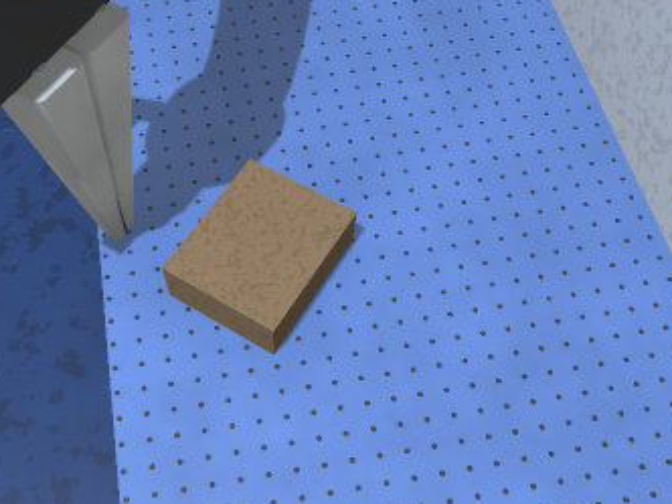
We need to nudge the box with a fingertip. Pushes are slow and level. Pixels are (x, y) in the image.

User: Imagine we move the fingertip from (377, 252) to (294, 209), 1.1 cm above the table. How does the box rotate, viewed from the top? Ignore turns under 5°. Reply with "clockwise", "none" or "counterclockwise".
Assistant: counterclockwise
